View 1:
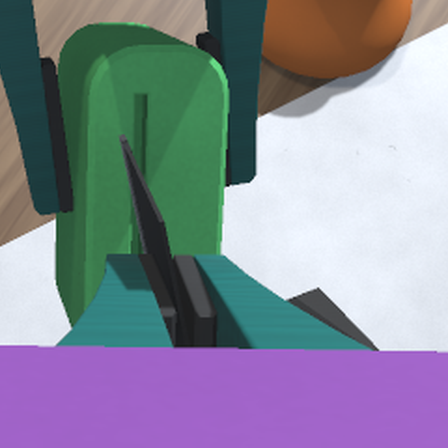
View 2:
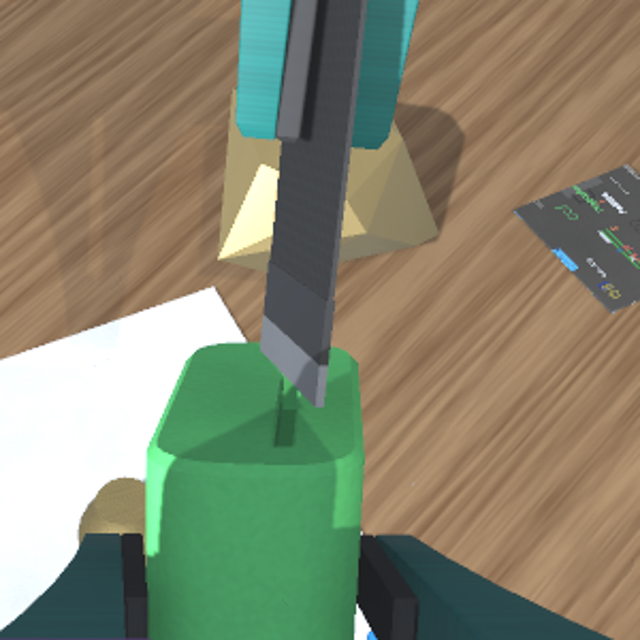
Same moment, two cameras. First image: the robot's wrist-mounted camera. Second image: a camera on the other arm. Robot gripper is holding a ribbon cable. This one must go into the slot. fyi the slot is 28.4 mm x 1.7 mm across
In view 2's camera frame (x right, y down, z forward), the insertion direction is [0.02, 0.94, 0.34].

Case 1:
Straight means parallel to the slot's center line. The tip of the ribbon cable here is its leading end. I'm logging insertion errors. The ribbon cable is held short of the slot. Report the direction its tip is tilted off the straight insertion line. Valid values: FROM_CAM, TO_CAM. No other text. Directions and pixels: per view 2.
TO_CAM

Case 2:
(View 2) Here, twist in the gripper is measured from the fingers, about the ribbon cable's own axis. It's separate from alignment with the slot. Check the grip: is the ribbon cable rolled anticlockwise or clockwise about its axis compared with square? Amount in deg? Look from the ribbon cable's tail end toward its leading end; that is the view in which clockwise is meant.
13° anticlockwise

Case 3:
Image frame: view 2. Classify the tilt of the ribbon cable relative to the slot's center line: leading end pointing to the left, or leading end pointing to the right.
Left

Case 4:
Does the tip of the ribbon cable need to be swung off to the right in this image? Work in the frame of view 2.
Yes.

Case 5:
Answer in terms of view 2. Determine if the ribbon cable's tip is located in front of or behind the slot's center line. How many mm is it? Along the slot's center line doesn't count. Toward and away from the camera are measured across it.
4.5 mm behind

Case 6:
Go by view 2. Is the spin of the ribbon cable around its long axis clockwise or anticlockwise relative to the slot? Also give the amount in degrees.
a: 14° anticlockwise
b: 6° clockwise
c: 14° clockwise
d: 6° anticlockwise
a
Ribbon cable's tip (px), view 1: x=141, y=227
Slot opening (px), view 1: x=138, y=193
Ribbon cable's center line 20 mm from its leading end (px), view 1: x=158, y=269
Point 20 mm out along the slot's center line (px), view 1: x=165, y=226
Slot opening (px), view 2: x=287, y=406
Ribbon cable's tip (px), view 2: x=288, y=376
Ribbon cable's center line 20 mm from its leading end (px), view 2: x=309, y=177
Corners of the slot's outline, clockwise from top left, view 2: x=283, y=373, x=299, y=374, x=292, y=446, x=273, y=445
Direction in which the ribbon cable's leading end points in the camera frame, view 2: [-0.05, 0.94, 0.32]
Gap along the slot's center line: 2.1 mm
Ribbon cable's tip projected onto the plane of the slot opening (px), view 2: x=288, y=395
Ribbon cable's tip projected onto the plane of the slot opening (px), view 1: x=138, y=223
